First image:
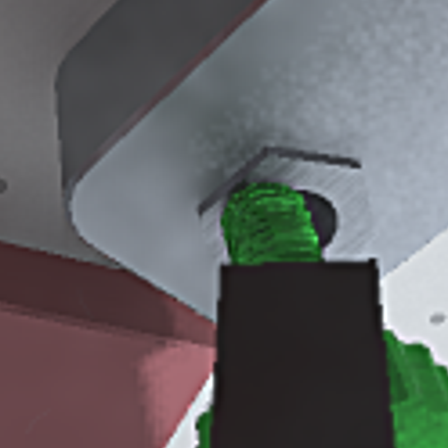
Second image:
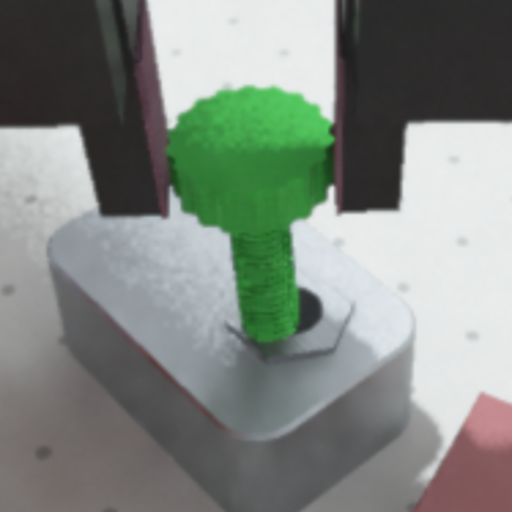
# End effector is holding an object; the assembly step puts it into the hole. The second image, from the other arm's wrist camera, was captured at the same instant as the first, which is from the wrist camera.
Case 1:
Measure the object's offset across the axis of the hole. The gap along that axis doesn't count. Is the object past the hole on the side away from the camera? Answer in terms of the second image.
No
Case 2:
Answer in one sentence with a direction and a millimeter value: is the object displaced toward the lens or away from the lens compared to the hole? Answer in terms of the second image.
It is displaced 2 mm toward the lens.
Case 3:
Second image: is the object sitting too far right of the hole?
no
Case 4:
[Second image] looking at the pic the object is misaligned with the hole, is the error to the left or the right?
to the left
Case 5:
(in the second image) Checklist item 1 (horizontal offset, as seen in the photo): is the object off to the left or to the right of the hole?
Left
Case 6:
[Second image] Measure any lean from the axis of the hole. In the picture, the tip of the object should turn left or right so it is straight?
left
